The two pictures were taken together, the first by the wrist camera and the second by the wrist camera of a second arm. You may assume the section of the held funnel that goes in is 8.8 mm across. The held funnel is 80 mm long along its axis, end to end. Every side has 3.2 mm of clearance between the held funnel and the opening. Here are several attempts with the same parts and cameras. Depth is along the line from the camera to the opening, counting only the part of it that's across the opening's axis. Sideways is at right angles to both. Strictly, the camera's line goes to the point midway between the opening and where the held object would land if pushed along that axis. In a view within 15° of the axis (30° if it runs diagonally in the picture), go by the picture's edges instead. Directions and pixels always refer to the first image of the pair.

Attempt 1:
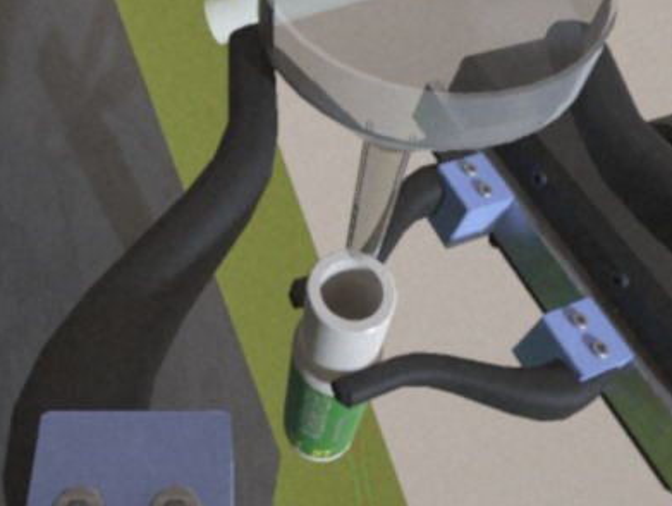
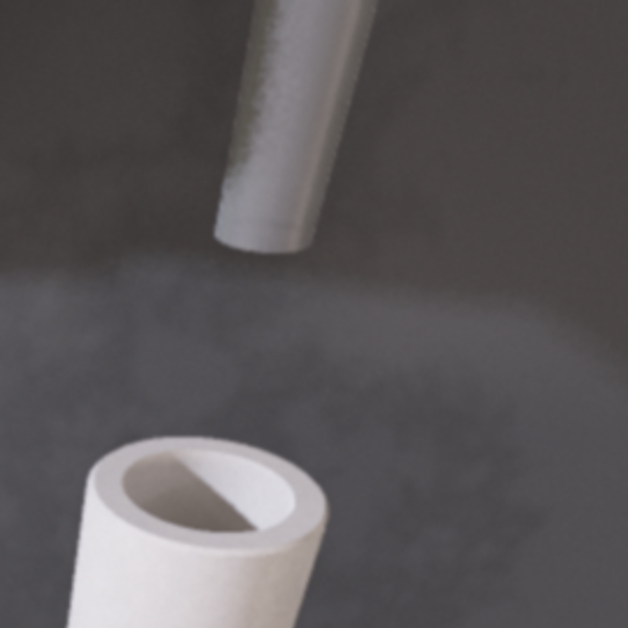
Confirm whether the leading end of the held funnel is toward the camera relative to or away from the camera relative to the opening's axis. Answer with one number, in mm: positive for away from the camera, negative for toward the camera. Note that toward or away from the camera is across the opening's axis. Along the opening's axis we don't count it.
0.0
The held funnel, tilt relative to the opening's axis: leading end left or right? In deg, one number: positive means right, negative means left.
0
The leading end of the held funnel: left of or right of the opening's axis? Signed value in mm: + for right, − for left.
0.0
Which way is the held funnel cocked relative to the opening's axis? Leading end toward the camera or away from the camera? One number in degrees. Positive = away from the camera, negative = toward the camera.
0
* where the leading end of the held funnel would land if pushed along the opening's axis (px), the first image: [351, 289]

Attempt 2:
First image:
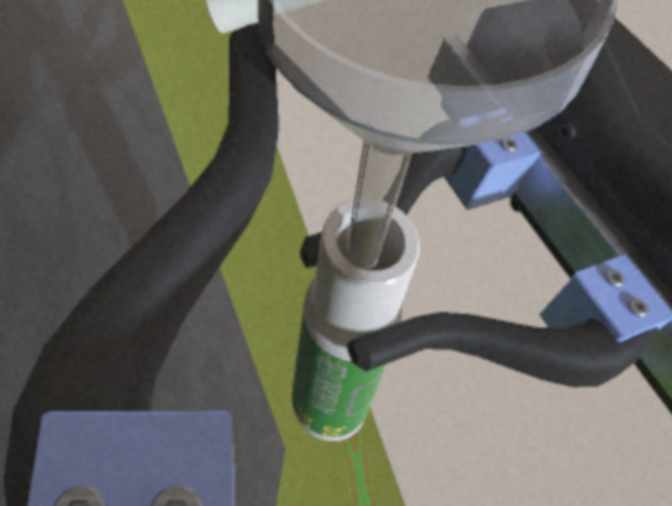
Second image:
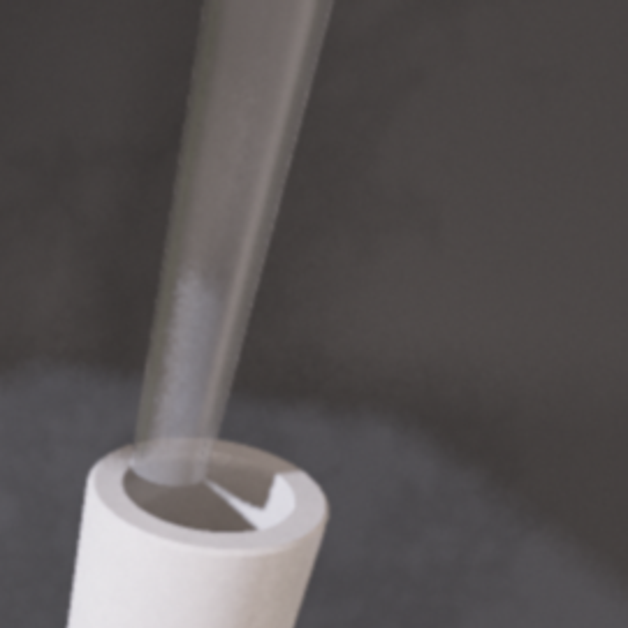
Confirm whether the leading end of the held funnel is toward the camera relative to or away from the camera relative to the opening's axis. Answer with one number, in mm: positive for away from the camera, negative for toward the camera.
-4.5
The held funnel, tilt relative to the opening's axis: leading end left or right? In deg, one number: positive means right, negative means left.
0
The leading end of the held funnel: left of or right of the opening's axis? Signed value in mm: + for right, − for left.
-1.0
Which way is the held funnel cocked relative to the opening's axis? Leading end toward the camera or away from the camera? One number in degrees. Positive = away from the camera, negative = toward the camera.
-1
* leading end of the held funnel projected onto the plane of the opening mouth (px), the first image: [361, 255]

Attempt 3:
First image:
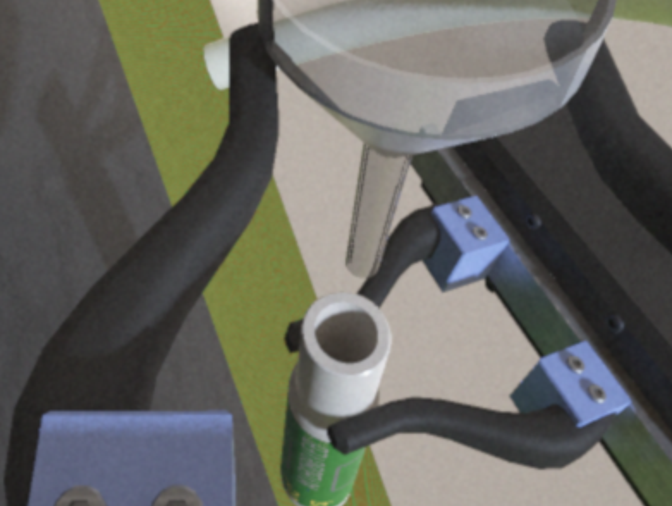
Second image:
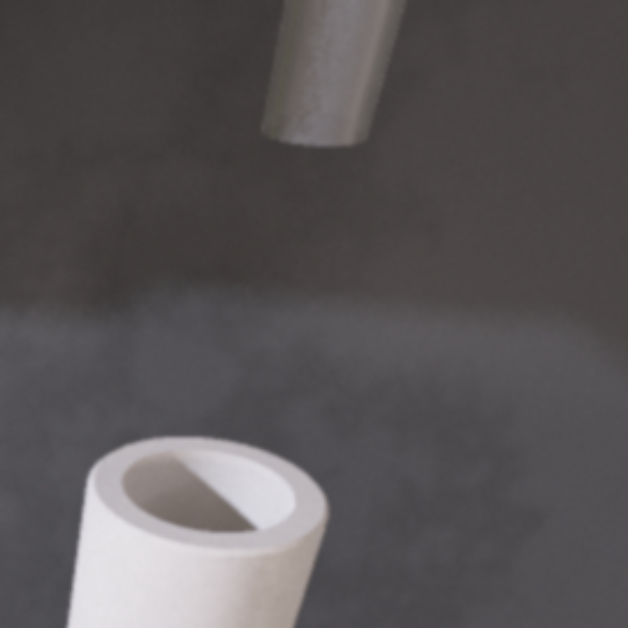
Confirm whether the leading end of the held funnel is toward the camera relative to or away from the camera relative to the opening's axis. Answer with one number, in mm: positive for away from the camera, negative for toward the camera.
2.0
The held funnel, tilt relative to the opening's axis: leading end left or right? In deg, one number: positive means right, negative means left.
0
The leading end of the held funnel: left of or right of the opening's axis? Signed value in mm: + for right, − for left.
0.2
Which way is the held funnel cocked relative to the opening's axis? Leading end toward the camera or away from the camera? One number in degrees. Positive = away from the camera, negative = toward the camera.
0
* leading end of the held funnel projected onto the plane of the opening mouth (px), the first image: [348, 324]

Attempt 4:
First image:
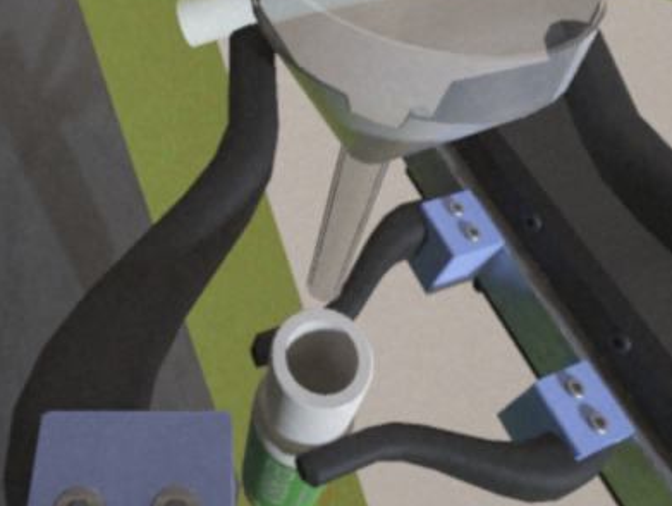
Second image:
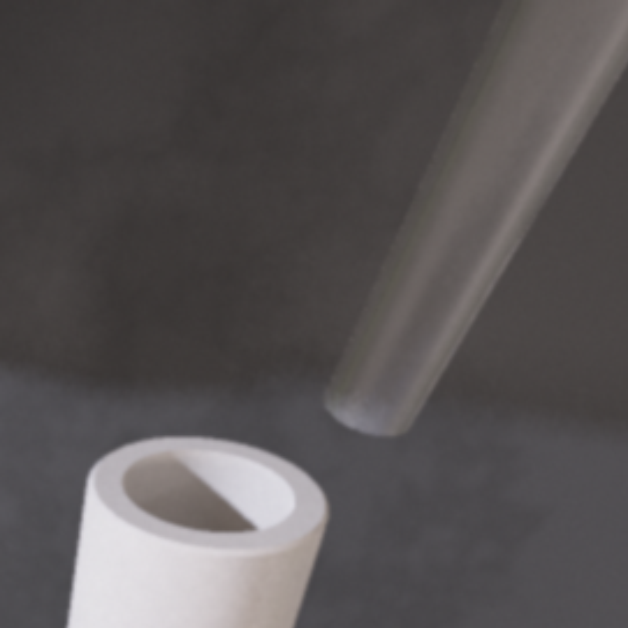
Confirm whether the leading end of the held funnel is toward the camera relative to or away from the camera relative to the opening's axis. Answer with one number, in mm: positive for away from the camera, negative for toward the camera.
10.2
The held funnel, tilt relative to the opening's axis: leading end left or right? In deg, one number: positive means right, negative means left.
0
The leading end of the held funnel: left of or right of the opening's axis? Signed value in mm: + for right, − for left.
-4.0
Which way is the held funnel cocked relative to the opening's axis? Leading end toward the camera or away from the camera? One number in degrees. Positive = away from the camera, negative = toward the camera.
-10
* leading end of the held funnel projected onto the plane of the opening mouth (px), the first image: [318, 305]

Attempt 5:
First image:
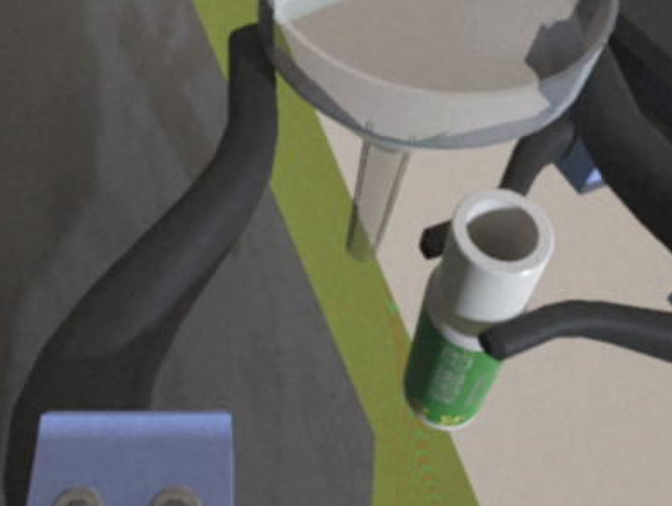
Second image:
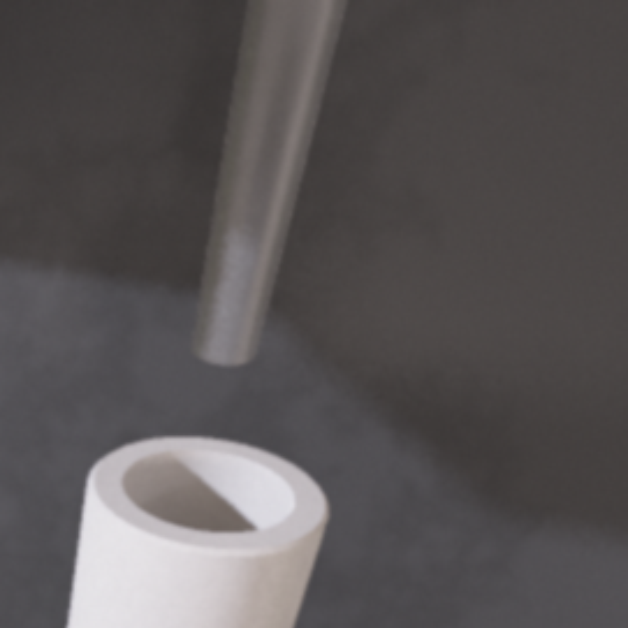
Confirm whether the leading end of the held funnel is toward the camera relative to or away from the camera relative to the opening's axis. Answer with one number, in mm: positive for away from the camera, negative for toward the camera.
-14.4
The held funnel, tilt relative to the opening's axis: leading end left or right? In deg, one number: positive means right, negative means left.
-4
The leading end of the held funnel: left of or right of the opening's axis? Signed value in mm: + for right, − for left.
-27.3
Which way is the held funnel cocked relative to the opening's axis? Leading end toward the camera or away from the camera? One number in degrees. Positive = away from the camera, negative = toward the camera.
-2
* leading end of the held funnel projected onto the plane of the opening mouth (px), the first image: [361, 249]

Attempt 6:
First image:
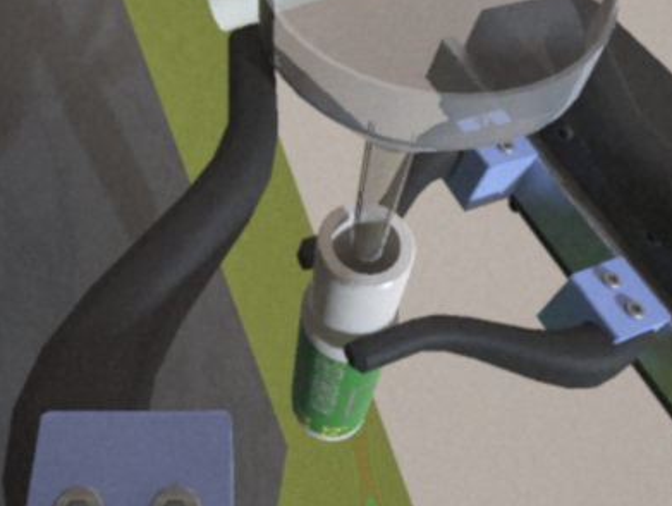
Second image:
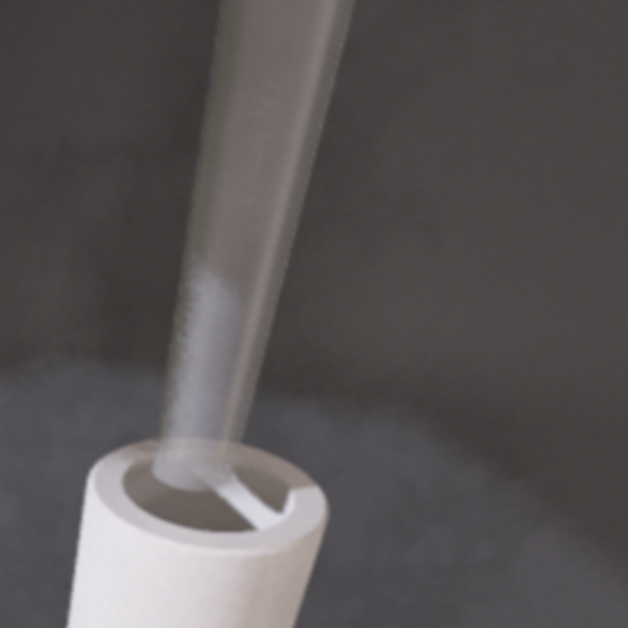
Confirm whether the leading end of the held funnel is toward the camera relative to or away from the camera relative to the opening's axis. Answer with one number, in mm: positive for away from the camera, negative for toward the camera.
-1.7
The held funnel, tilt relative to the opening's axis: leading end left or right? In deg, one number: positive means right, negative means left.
0
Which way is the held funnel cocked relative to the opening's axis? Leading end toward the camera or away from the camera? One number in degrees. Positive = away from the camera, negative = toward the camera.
0
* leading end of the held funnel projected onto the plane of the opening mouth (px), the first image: [365, 249]
